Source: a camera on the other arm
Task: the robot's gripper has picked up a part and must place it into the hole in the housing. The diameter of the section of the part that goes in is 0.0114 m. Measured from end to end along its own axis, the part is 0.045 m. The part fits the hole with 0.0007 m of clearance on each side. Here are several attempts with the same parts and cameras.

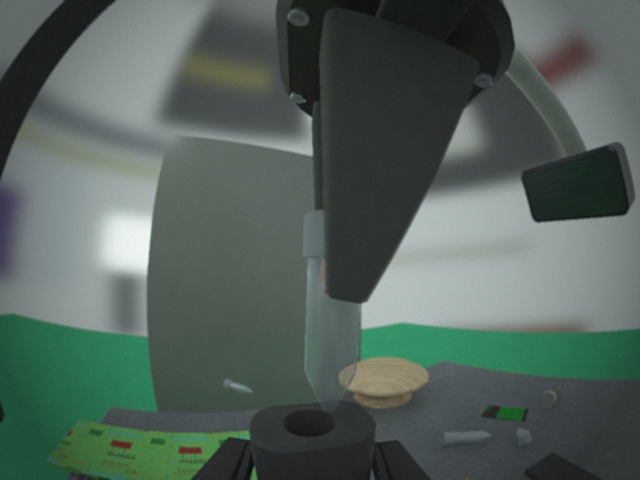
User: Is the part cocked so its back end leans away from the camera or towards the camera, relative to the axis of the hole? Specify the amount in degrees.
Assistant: Towards, 1°
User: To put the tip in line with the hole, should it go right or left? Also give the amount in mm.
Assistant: Left, 4.6 mm
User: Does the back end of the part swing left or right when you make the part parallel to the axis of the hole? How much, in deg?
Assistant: Left, 2°
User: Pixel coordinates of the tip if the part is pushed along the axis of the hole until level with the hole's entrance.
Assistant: (328, 421)

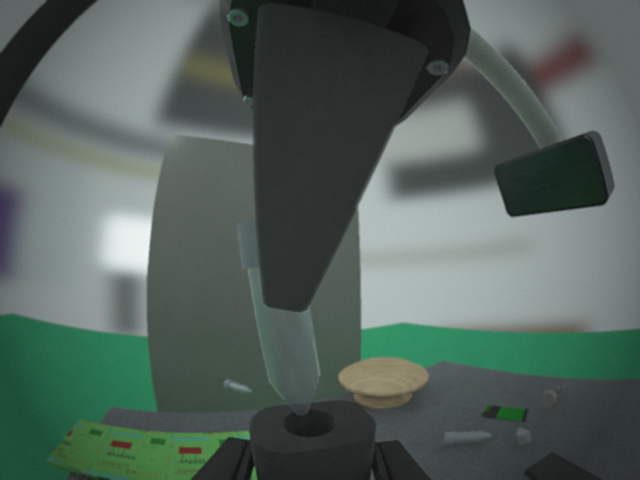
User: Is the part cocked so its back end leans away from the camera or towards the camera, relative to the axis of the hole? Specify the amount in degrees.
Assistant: Towards, 4°
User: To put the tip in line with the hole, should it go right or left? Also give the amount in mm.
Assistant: Right, 1.6 mm
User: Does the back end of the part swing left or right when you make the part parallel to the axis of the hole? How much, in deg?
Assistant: Right, 8°
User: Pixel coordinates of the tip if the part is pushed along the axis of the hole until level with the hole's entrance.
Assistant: (302, 421)

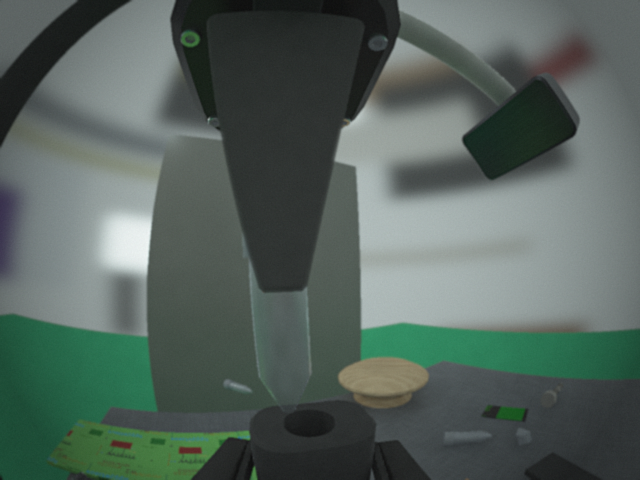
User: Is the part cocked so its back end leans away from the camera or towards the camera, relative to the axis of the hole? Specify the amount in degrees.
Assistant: Towards, 5°
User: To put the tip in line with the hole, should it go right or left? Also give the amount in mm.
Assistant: Right, 4.7 mm
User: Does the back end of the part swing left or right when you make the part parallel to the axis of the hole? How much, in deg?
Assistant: Right, 2°
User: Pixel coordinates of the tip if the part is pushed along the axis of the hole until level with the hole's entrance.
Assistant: (289, 424)

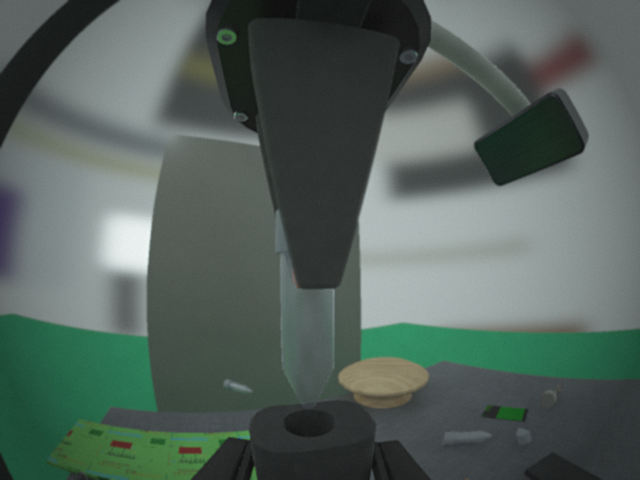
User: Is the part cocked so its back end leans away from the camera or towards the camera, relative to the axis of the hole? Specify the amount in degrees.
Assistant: 0°
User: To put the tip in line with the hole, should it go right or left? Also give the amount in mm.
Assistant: 0.0 mm
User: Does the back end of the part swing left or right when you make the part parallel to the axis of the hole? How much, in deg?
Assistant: 0°
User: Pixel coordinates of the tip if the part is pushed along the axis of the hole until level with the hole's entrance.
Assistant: (309, 422)

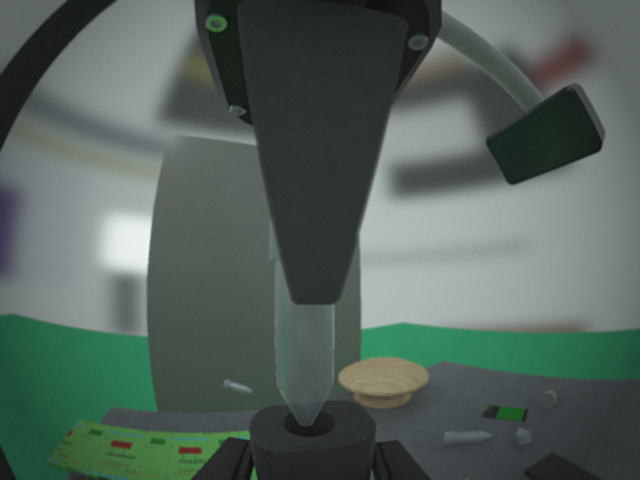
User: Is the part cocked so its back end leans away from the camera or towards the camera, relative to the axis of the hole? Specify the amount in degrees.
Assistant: Towards, 1°
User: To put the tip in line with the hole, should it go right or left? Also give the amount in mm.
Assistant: Right, 0.8 mm
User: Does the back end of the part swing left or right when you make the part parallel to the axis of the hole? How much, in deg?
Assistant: Left, 1°
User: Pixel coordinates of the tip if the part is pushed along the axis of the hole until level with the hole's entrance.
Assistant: (306, 433)

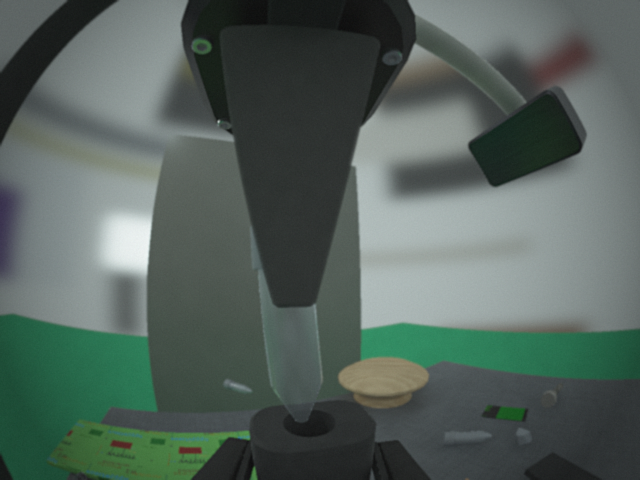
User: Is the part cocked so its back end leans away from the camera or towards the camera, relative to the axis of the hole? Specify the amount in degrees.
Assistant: Away, 2°
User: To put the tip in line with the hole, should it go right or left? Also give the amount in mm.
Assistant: Right, 1.7 mm
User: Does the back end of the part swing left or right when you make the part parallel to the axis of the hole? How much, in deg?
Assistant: Right, 5°
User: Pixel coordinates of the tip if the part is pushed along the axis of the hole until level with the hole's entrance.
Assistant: (302, 426)

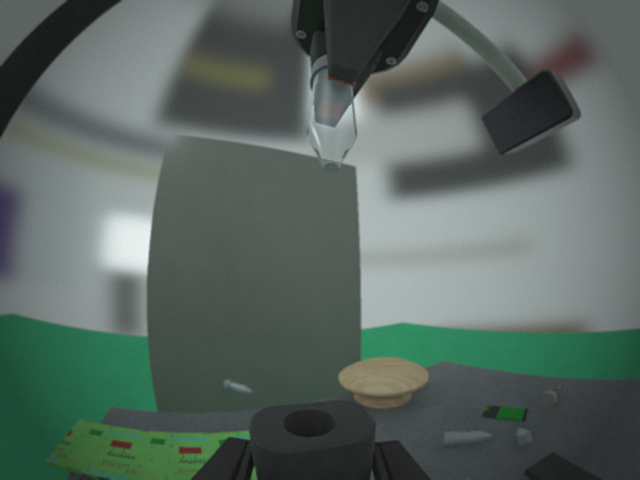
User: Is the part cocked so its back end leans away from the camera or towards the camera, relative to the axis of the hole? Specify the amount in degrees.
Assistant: Away, 19°
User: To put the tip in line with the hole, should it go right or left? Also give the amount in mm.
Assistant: Left, 5.1 mm
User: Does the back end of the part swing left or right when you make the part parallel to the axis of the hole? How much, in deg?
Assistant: Left, 3°
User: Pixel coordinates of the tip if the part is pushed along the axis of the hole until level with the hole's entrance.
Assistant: (332, 441)

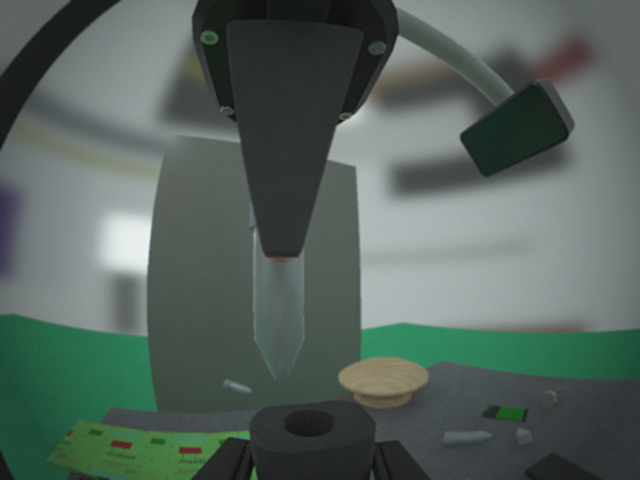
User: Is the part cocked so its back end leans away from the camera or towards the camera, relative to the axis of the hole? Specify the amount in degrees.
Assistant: 0°
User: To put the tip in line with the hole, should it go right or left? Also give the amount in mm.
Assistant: Right, 6.3 mm
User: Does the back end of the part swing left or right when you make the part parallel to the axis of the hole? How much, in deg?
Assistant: 0°
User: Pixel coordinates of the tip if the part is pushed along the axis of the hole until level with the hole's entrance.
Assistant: (283, 415)
